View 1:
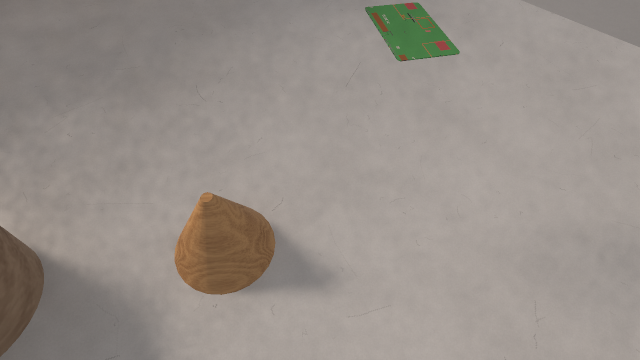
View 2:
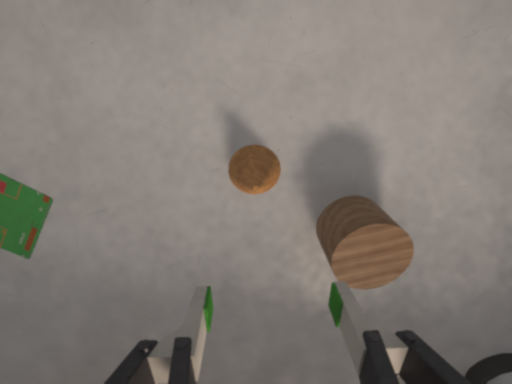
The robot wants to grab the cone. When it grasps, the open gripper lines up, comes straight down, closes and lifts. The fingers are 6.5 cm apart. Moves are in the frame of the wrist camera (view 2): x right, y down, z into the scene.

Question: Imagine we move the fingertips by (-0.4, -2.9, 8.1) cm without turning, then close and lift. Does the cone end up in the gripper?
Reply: No.
